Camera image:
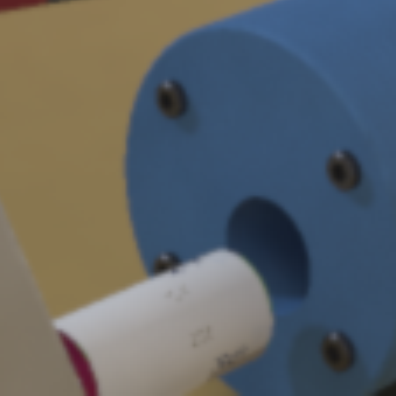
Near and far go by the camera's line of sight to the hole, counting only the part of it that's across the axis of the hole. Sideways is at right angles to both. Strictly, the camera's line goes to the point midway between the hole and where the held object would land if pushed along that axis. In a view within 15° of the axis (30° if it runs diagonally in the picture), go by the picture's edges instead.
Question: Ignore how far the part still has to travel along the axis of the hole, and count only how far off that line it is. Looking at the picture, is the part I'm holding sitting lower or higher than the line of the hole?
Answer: lower
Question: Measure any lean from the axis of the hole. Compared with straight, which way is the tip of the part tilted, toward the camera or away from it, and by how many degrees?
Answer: Away from the camera, 3°
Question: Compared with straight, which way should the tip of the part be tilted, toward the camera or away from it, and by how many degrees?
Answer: Toward the camera, 3°
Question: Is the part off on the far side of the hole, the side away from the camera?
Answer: Yes
